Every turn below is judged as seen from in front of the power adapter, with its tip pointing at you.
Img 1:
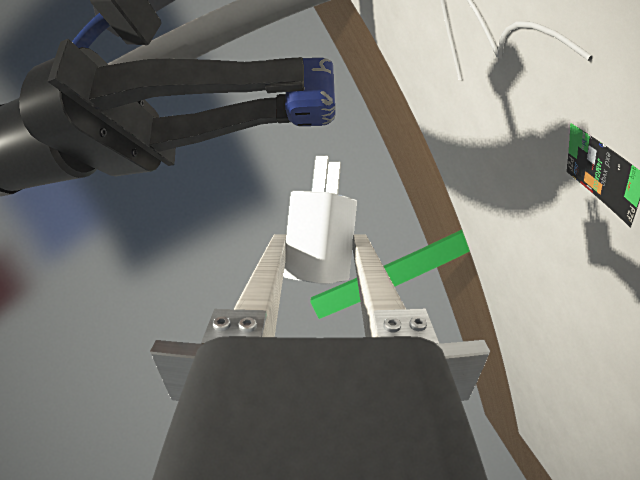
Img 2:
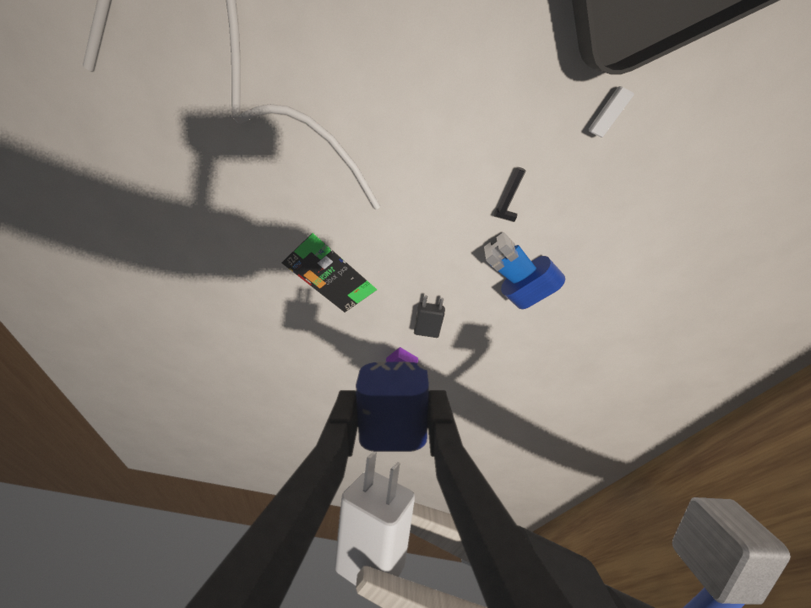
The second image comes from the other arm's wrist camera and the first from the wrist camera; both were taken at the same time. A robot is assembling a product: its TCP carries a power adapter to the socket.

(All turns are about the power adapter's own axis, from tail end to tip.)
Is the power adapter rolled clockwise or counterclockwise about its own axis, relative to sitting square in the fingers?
clockwise

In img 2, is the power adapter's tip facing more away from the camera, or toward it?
toward
